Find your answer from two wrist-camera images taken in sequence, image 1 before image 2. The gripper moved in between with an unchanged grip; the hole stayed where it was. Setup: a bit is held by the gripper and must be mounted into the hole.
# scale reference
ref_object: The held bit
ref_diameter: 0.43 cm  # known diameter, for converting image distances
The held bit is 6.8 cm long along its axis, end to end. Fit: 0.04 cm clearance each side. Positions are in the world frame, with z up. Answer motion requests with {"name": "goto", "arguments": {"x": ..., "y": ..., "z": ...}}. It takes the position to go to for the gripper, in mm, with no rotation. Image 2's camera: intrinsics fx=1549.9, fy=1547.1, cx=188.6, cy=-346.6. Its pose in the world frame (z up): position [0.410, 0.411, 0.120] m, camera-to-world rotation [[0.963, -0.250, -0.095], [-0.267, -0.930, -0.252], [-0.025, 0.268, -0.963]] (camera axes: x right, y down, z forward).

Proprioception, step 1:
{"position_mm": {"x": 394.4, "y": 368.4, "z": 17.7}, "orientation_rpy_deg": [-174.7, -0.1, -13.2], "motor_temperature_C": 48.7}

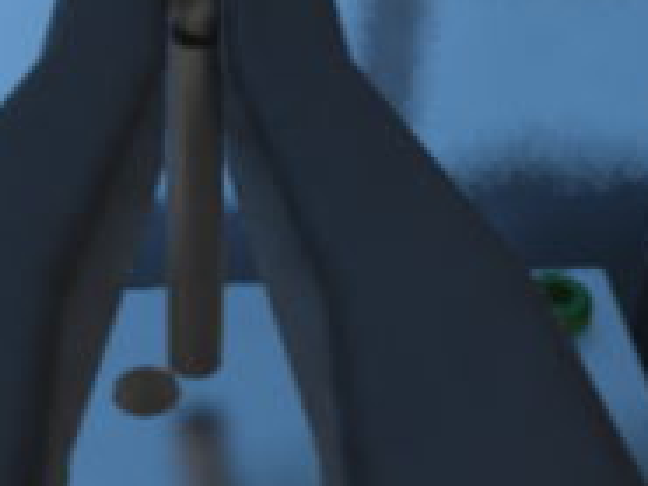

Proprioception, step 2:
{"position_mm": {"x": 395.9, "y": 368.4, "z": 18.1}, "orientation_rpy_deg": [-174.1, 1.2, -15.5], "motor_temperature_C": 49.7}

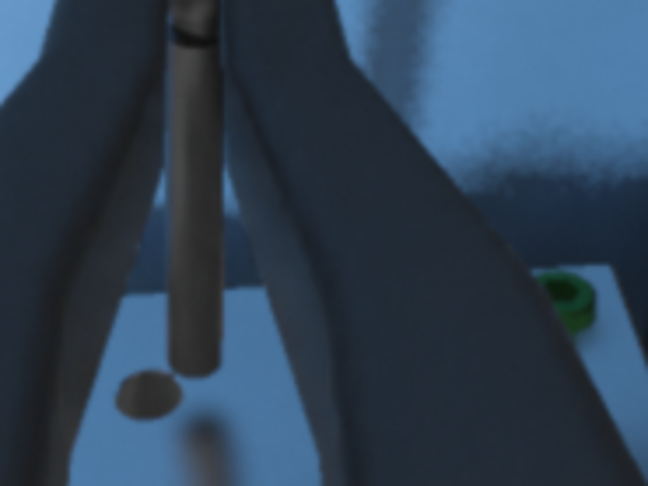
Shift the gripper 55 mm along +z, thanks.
{"name": "goto", "arguments": {"x": 395.9, "y": 368.4, "z": 73.1}}
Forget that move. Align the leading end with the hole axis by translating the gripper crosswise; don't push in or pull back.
{"name": "goto", "arguments": {"x": 392.1, "y": 369.1, "z": 18.0}}
